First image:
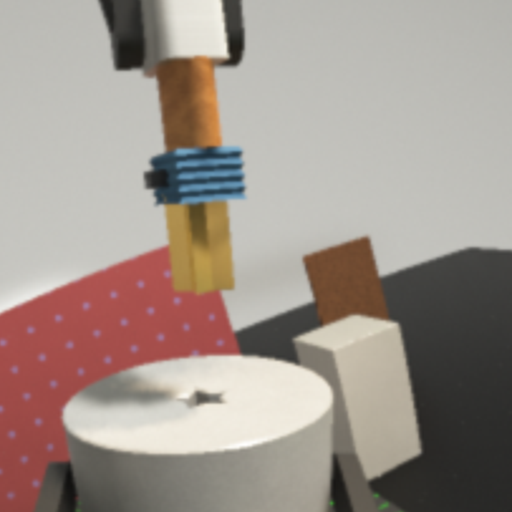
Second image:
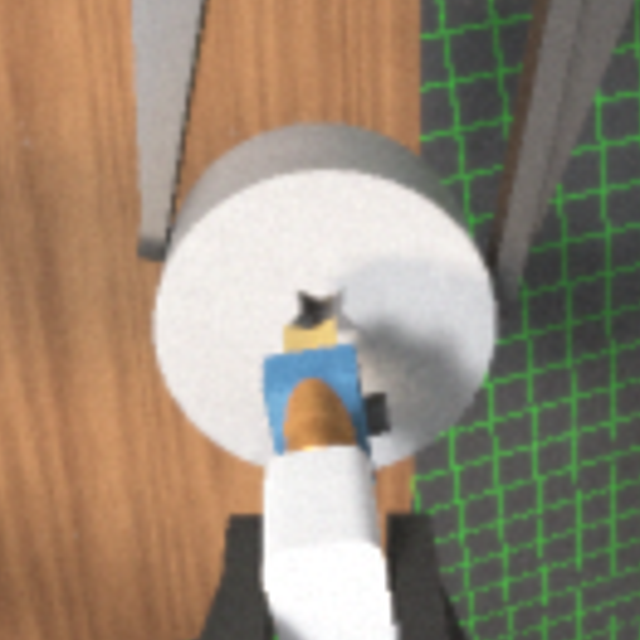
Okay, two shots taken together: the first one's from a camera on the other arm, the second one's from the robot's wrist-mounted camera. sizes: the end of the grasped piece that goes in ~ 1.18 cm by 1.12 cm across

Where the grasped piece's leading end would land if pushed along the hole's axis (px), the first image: [216, 405]
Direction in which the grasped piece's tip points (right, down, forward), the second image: [0.00, -0.62, 0.79]

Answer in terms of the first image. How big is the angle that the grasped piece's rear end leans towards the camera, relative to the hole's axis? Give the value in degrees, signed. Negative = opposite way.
0

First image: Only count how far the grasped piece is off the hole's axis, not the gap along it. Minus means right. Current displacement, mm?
-3.0 mm

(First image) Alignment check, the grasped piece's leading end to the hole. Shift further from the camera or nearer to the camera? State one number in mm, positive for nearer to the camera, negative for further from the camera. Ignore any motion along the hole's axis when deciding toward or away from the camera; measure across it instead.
-5.6

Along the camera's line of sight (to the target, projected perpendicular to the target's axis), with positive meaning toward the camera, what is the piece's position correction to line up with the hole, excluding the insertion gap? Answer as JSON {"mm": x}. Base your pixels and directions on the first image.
{"mm": -5.6}
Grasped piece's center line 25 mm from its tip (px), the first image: [193, 158]
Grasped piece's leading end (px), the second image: [314, 350]
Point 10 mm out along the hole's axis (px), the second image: [324, 345]
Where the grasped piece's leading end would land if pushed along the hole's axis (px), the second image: [310, 287]
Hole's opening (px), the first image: [201, 397]
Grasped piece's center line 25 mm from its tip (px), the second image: [320, 435]

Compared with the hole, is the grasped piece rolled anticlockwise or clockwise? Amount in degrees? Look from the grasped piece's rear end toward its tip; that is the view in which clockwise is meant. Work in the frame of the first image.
7° anticlockwise
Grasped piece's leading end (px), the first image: [206, 288]
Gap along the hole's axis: 23.9 mm
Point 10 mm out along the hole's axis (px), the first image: [197, 351]
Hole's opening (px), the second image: [322, 320]
